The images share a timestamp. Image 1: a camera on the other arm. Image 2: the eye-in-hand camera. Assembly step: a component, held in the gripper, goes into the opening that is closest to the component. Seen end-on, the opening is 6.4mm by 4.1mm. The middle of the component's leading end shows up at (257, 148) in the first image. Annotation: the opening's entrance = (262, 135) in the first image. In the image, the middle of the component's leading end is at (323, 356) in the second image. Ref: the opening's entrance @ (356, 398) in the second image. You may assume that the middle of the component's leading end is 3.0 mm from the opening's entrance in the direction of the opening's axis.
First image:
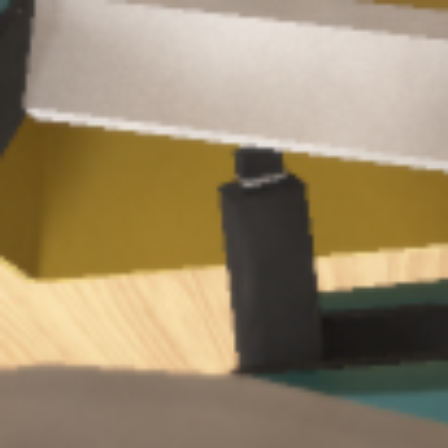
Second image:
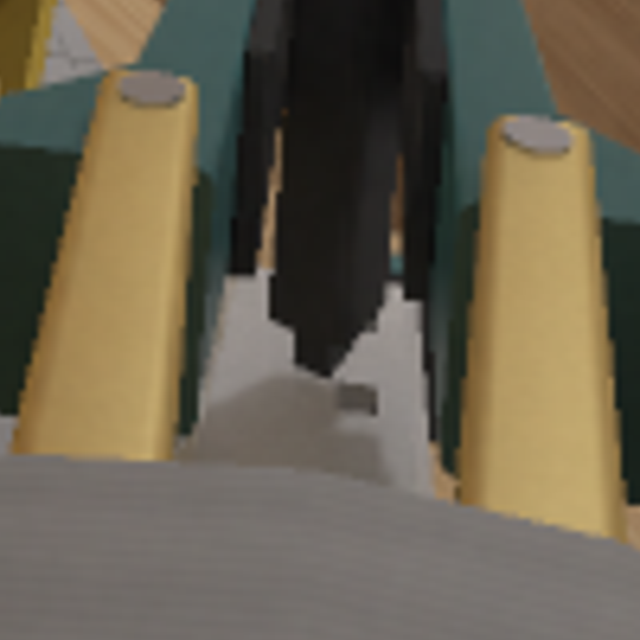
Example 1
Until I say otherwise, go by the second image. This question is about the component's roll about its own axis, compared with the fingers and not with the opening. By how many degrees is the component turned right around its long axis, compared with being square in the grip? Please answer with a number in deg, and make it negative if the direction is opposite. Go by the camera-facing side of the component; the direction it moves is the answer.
-23
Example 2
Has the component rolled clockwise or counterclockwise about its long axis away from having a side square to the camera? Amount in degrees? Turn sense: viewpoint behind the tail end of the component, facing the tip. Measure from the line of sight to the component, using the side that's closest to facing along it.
Can't tell exactly from this view: somewhere between 29 degrees clockwise and 18 degrees counterclockwise. A closer look or another angle would help.
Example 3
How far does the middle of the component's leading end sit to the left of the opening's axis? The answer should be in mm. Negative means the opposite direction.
3.5
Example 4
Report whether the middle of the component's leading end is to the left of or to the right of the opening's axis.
left
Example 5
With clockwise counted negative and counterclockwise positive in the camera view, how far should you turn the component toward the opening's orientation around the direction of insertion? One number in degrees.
+23°
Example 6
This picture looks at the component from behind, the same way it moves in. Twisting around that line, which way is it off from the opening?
Clockwise.
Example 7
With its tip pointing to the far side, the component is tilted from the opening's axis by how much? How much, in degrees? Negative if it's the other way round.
12
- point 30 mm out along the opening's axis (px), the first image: (244, 363)
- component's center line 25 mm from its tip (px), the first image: (278, 334)
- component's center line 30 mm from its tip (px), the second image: (347, 56)
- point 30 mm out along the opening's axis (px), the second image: (383, 73)
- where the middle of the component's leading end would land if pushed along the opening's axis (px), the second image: (321, 389)
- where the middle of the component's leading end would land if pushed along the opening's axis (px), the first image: (259, 127)
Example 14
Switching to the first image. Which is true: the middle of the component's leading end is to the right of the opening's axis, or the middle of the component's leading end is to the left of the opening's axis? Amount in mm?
left, 0.6 mm
